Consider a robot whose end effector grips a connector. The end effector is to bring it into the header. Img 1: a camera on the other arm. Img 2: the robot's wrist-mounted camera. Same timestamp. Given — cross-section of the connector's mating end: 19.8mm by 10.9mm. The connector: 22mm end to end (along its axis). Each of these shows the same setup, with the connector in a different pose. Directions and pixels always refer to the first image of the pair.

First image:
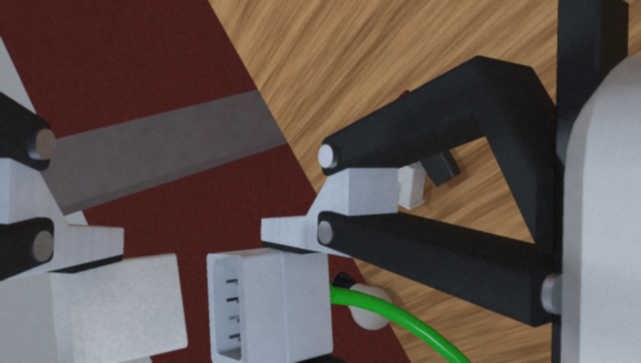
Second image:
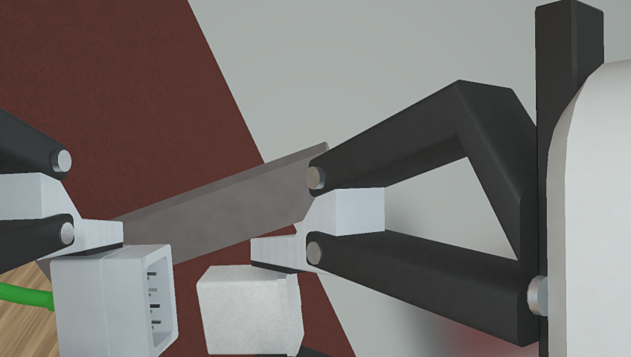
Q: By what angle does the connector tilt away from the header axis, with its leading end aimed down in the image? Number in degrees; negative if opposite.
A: -1
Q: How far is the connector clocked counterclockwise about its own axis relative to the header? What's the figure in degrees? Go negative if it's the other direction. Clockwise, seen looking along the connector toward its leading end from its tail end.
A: 10
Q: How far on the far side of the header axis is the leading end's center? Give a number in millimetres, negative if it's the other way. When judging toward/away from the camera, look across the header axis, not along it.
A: 3.0
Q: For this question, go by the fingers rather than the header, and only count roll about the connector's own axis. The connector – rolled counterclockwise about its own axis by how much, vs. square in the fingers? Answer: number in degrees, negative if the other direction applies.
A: 15
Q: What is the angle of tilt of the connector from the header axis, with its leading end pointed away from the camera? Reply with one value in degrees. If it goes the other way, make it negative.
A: 0
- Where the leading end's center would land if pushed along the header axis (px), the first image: (217, 294)

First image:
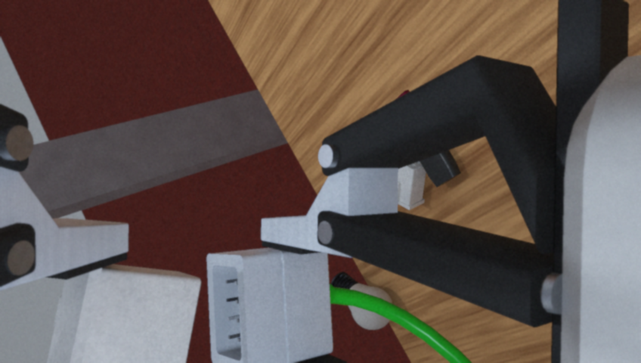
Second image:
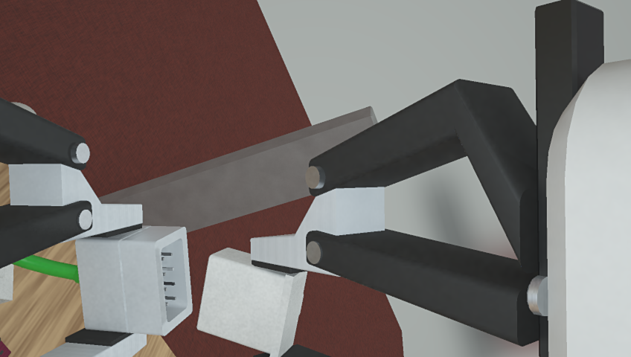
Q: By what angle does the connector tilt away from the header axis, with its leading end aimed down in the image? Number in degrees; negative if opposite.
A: 11
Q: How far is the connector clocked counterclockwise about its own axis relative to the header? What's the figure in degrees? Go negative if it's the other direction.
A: -5
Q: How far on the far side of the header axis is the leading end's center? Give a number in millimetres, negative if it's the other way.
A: -3.9
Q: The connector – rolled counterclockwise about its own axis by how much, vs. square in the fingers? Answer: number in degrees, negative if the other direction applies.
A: 4
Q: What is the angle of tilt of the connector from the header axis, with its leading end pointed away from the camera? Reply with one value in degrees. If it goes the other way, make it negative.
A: 6
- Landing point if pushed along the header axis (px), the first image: (235, 313)

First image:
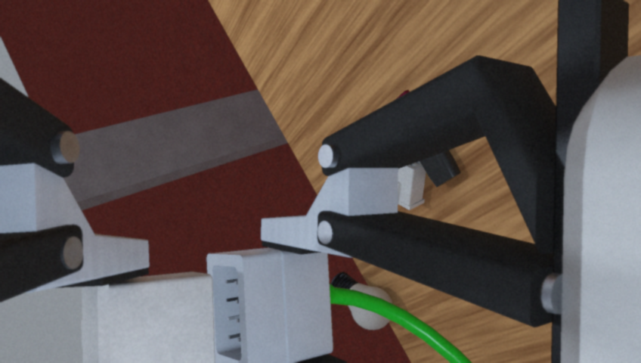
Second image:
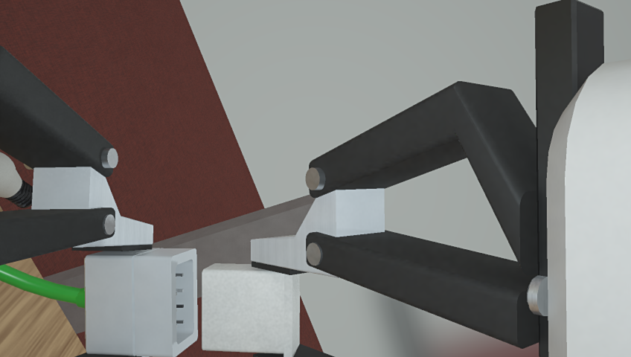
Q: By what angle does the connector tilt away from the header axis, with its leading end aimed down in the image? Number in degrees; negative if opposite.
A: 2
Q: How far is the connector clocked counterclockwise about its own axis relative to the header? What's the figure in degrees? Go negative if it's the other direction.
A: 0
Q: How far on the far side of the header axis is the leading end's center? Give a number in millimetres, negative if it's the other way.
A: -4.9
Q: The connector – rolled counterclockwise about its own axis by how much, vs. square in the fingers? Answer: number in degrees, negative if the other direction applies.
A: 0
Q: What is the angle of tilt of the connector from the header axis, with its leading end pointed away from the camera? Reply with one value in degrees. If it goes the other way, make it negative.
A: -2
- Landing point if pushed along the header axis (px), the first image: (237, 314)

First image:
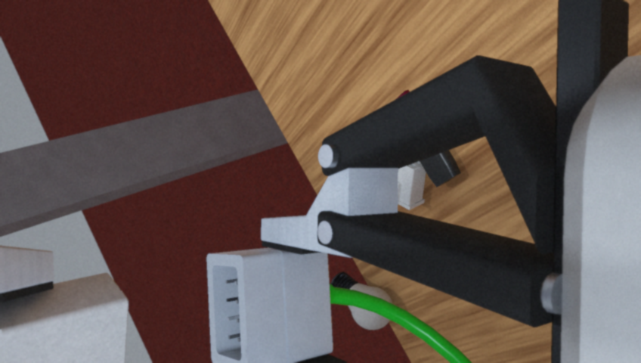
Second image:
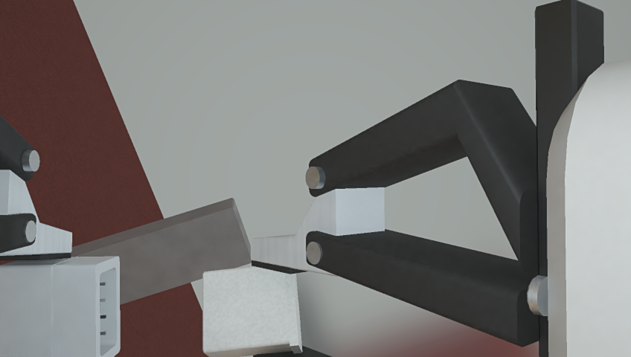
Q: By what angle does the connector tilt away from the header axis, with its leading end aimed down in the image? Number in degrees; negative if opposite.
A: -6
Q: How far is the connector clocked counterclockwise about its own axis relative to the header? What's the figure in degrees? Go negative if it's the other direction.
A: -27
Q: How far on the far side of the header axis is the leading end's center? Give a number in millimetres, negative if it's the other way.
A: -2.8
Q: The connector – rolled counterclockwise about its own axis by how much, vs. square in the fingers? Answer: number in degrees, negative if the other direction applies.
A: -28
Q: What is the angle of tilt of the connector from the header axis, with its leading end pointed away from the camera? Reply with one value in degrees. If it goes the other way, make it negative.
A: 0
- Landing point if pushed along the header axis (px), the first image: (232, 307)

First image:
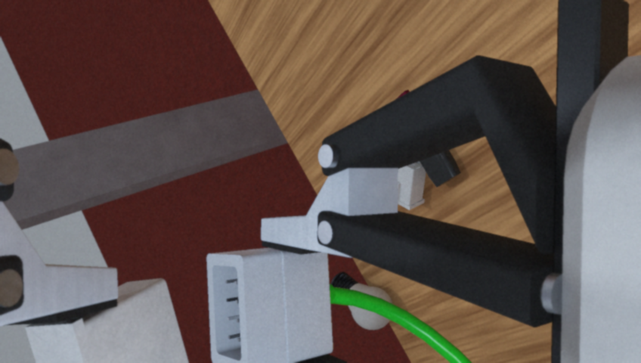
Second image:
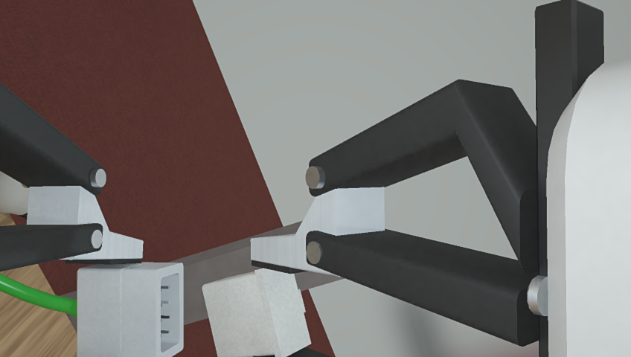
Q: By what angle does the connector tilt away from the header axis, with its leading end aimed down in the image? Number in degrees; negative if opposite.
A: -18
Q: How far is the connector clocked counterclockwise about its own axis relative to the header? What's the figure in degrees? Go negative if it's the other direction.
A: 2
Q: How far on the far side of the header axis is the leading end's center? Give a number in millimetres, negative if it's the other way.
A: -3.9
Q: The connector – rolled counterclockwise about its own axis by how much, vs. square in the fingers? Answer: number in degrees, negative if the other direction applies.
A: 3
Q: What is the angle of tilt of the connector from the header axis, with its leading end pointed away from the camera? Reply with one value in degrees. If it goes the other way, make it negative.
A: 23
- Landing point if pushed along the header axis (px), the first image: (235, 312)

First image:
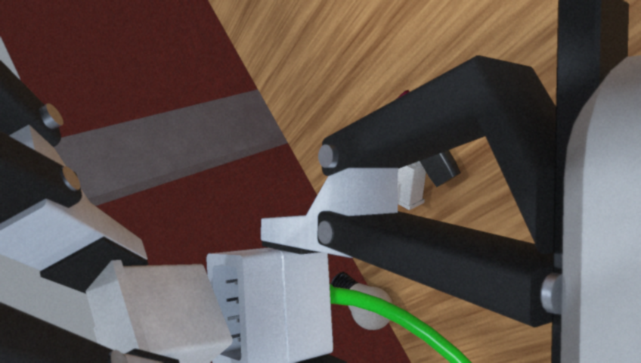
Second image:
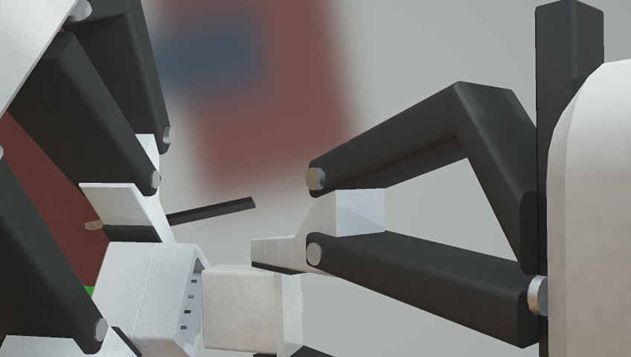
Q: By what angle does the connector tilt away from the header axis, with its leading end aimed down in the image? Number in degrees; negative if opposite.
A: 3
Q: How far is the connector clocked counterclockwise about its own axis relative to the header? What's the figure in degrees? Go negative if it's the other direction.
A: 34
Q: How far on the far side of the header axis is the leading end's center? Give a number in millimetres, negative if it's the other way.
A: 2.2
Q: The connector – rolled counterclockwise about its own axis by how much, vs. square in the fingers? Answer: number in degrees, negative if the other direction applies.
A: 0
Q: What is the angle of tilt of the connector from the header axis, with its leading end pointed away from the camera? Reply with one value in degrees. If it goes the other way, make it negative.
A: 13
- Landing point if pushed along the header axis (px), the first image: (221, 310)
